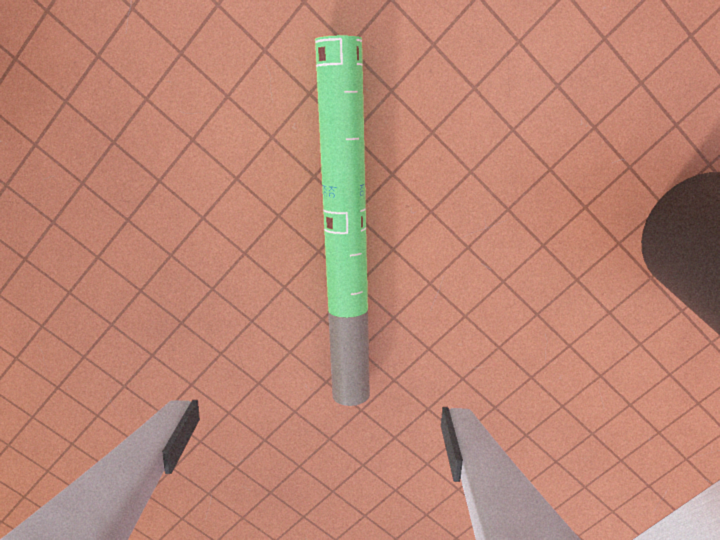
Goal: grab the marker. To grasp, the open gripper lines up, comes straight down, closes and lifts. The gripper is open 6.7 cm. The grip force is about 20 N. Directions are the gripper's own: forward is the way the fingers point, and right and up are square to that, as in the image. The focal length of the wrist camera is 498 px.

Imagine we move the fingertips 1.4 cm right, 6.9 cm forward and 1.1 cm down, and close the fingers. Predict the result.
It's held firmly, and lifts cleanly.

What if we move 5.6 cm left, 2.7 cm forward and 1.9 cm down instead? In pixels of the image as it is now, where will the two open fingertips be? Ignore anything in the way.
[63, 406] and [260, 412]

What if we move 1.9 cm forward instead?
[218, 373] and [432, 379]

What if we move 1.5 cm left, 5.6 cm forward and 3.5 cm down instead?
[212, 401] and [377, 406]

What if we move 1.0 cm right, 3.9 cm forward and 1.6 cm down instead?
[265, 386] and [450, 392]

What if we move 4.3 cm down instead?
[210, 529] and [430, 535]

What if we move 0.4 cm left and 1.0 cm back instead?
[172, 430] and [430, 437]

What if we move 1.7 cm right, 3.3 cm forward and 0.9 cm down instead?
[280, 377] and [474, 382]

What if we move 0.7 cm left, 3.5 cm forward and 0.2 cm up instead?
[210, 344] and [406, 349]
